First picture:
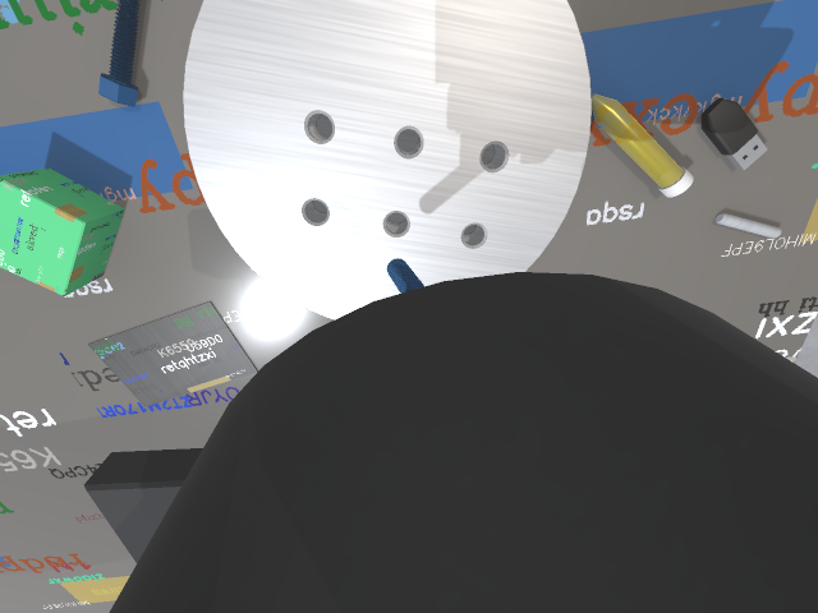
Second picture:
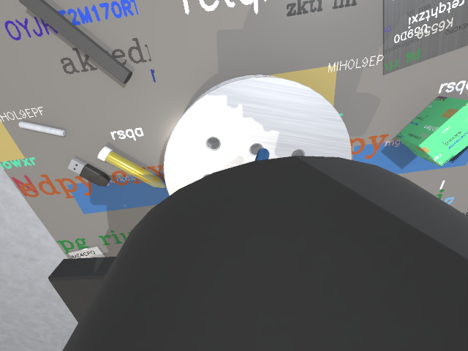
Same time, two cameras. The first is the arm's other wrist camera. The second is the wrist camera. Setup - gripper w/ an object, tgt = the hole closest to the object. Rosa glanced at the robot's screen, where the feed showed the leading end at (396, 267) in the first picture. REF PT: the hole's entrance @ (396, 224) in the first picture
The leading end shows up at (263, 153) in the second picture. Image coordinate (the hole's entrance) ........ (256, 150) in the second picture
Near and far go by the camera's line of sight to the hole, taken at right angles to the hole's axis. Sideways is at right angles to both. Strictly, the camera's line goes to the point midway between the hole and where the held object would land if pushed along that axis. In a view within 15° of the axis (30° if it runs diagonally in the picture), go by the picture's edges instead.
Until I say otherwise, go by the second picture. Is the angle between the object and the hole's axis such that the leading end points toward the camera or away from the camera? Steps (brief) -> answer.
Leading end at (263, 153)
10 mm back along its center line: (261, 159)
If it were straight, that would be at (266, 159)
The difference has a component of 1.6 px toward the camera
At about 1.46 px/mm, that's 1.6 / 1.46 = 1.1 mm
Its rear end leans asin(1.1 / 10) = 6° that way, so its leading end points away from the camera
Final answer: Away
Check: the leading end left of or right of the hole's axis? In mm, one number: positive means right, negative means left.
3.7
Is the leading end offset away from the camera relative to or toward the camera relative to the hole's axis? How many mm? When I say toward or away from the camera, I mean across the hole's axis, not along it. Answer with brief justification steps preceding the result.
The second picture: leading end at (263, 153), hole at (256, 150)
The first picture: leading end at (396, 267), hole at (396, 224)
Let g be the gap along the axis, d the offset away from the second picture's camera, and s the offset to the right in the second picture
s ≈ 3.7 mm
In the second picture it looks 3.8 mm out along the axis: 0.38 g + 0.92 d - 0.03 s = 3.8
In the first picture it looks 15.9 mm out along the axis: 0.26 g - 0.89 d + 0.37 s = 15.9
Solving: g = 29.2 mm, d = -7.8 mm
Final answer: Toward, 7.8 mm
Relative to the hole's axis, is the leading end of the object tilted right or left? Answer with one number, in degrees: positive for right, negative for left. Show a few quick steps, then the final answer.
Leading end at (263, 153)
10 mm back along its center line: (261, 159)
If it were straight, that would be at (266, 159)
The difference has a component of 3.8 px left
At about 1.65 px/mm, that's 3.8 / 1.65 = 2.3 mm
Its rear end leans asin(2.3 / 10) = 13° that way, so its leading end points right
Final answer: 13
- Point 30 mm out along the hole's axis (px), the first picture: (397, 246)
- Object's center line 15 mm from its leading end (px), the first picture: (408, 283)
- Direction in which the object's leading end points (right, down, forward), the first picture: [-0.28, -0.45, 0.85]
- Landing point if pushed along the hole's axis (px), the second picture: (257, 139)
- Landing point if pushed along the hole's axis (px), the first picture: (396, 243)
